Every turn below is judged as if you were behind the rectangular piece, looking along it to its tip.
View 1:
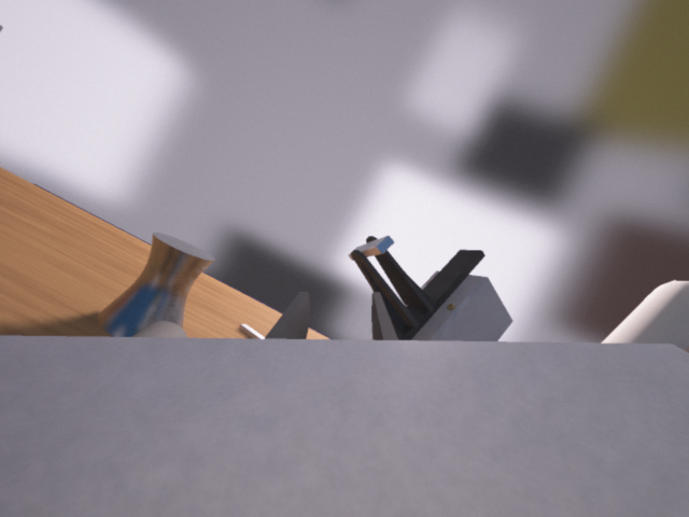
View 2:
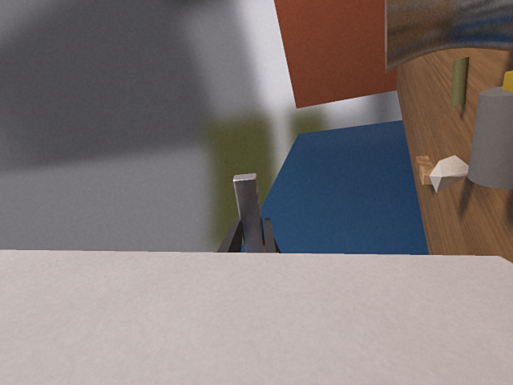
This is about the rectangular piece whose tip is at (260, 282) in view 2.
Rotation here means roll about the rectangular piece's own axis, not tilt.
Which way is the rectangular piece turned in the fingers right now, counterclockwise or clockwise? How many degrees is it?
0°
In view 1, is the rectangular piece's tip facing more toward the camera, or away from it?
Toward
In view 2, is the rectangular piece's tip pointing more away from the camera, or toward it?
Away
